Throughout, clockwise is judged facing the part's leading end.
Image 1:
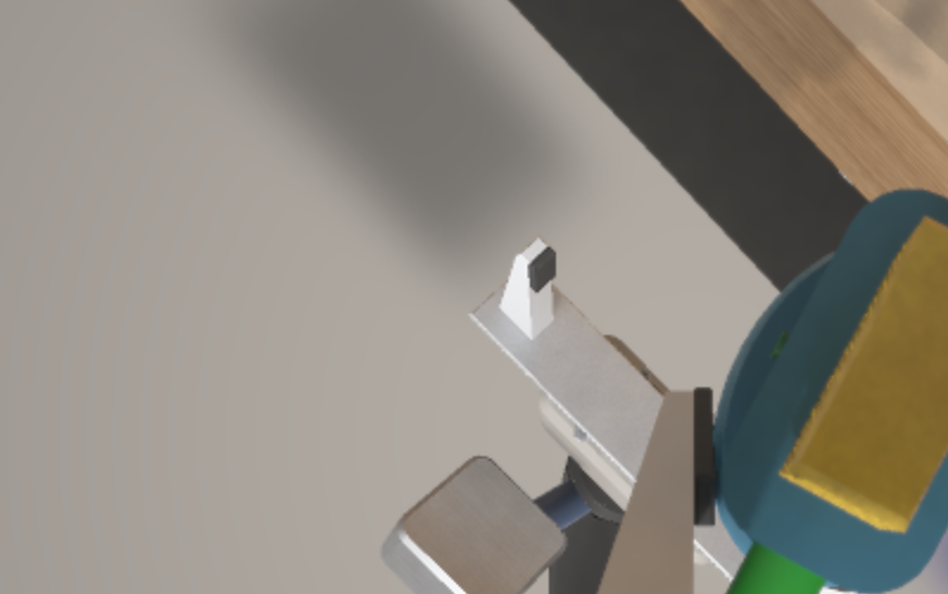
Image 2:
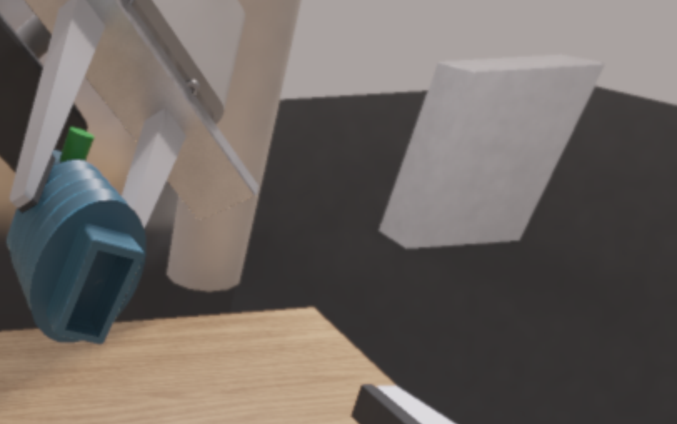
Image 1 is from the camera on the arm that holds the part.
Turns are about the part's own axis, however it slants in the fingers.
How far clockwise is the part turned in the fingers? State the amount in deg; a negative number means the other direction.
-29
